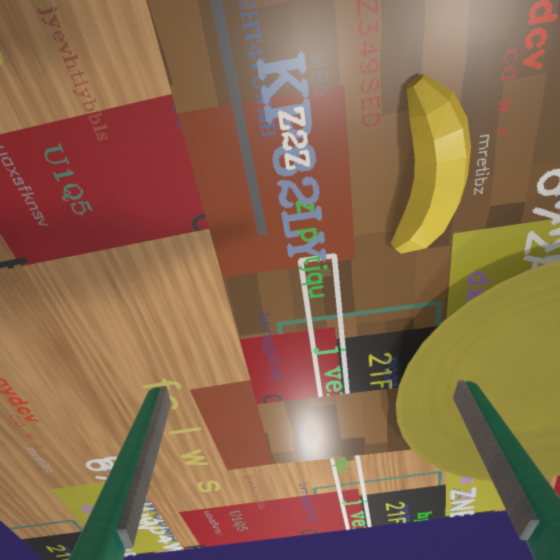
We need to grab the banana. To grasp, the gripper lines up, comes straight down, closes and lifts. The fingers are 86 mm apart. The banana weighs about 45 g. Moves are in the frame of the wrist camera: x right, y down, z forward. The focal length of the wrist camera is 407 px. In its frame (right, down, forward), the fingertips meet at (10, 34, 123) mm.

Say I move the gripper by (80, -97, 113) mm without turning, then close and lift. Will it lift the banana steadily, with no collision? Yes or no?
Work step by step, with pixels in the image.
Open fingertips: (360, 171) and (508, 169)
Their height above the table: 8 mm
Way in: clear.
The fingers overlap it by 19 mm from their tips.
Width at the pads: 30 mm
Once gripped, the pads press on it head-on.
Weight: about 45 g
Center of mass: (433, 176), 4 mm horizontally from the middle of where it's gripped
The pads can hold that.
Answer: Yes

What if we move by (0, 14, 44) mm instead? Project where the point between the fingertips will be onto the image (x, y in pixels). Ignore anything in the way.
(303, 397)

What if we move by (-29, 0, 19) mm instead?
(224, 376)
